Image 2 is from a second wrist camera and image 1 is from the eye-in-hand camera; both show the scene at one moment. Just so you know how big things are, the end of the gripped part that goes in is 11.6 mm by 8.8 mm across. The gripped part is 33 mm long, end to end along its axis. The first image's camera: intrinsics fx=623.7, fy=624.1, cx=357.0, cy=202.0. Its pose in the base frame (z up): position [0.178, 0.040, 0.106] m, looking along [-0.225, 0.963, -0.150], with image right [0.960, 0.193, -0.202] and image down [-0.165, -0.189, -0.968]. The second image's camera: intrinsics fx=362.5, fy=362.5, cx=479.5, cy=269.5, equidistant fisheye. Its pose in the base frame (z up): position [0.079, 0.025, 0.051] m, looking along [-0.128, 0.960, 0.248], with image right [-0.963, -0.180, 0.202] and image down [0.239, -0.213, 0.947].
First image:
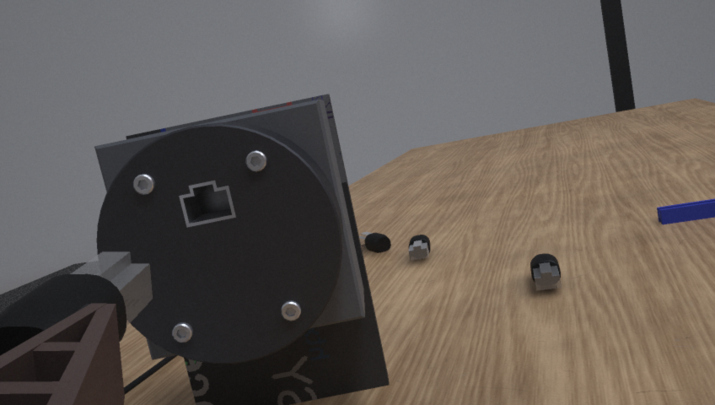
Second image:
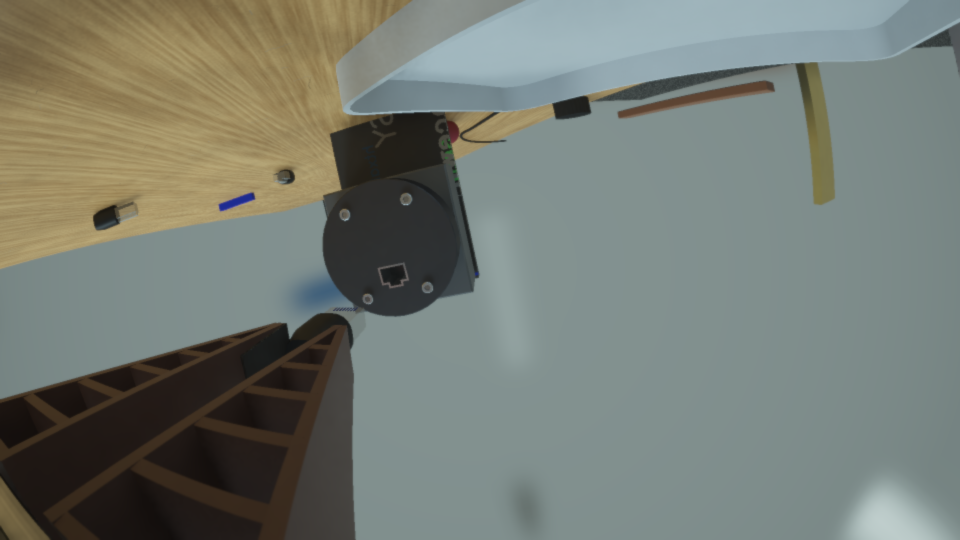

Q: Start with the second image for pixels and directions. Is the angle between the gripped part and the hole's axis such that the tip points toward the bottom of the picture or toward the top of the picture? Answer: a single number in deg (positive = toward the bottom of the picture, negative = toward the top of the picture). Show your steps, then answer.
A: Tip at (348, 316)
10 mm back along its center line: (337, 327)
If it were straight, that would be at (337, 329)
The difference has a component of 1.6 px toward the top of the picture
At about 3.06 px/mm, that's 1.6 / 3.06 = 0.5 mm
Its back end leans asin(0.5 / 10) = 3° that way, so its tip points toward the bottom of the picture
So: 3

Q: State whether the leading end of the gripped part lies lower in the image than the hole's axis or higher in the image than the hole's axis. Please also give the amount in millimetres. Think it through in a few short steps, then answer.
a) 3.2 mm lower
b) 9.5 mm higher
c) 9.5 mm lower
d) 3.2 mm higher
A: Tip at (348, 316), hole at (393, 274)
Gap along the axis ≈ 63.8 mm
Pushed straight in, it lands at (395, 267)
Its miss has a component of 6.4 px toward the top of the picture
Scale that way ≈ 1.97 px/mm
Offset = 6.4 / 1.97 = 3.2 mm
So: d

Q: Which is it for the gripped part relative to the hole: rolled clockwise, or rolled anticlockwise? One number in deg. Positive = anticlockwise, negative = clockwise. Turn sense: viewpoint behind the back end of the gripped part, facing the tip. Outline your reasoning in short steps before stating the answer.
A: Across its tip, its midline runs from (347, 303) to (350, 329)
Matched to the hole, that would run from (345, 304) to (352, 329)
So it's rolled about 11° clockwise
So: -11

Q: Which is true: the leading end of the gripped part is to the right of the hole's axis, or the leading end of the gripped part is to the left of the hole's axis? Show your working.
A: Tip at (348, 316), hole at (393, 274)
Gap along the axis ≈ 63.8 mm
Pushed straight in, it lands at (395, 267)
Its miss has a component of 2.2 px to the right
Scale that way ≈ 1.96 px/mm
Offset = 2.2 / 1.96 = 1.1 mm
So: right

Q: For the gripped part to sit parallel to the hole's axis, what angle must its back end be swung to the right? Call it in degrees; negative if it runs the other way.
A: -1
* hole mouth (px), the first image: (207, 206)
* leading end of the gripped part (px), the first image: (119, 280)
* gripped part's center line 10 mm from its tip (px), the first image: (96, 301)
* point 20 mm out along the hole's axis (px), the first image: (188, 219)
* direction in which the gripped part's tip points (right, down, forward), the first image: [0.01, -0.20, 0.98]
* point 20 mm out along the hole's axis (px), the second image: (382, 286)
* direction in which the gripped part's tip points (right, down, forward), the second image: [0.01, -0.20, 0.98]
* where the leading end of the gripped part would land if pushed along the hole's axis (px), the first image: (203, 218)
